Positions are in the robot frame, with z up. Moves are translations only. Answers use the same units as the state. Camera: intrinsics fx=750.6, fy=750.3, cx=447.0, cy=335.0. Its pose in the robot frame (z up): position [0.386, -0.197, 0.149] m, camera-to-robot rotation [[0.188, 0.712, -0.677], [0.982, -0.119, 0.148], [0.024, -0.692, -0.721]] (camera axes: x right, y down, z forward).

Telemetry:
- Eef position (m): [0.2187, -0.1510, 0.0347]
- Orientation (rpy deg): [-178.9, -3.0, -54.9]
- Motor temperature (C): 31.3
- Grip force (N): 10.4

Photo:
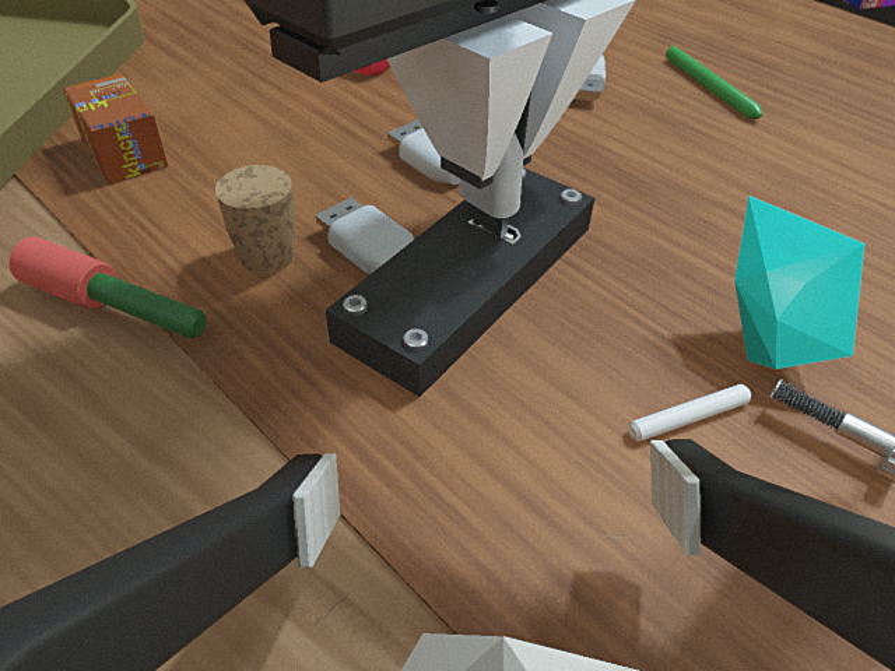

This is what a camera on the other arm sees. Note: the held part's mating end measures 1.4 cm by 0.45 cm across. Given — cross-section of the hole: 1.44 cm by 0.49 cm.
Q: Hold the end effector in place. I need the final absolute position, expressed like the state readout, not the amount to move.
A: [0.2187, -0.1510, 0.0347]

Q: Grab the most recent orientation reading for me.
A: [-178.9, -3.0, -54.9]

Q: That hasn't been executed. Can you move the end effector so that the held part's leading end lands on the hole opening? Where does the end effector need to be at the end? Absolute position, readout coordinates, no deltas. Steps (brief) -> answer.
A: Now at [0.2187, -0.1510, 0.0347]
Move by [0.0002, 0.0025, -0.0017]
x: 0.2187 + 0.0002 = 0.2189
y: -0.1510 + 0.0025 = -0.1485
z: 0.0347 - 0.0017 = 0.0330
So: [0.2189, -0.1485, 0.0330]
